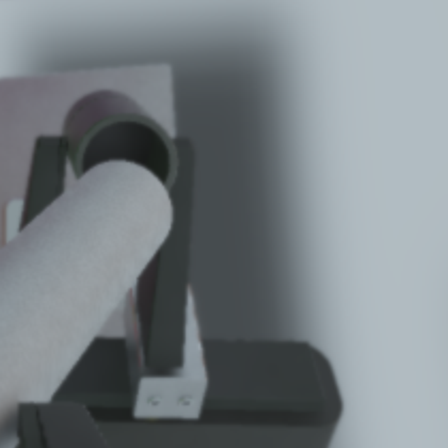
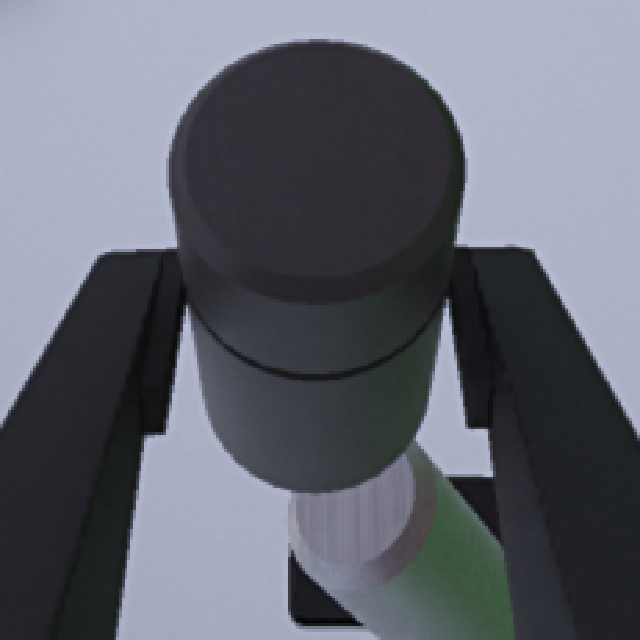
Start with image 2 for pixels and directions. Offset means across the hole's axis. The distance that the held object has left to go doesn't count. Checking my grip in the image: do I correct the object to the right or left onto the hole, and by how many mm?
Left, 4.3 mm
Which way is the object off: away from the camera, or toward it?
toward
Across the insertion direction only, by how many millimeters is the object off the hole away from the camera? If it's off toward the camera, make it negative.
-1.4 mm
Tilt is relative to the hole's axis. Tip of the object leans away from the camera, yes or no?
Yes
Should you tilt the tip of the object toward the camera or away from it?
toward
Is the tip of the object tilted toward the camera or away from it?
away
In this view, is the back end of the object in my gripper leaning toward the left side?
No
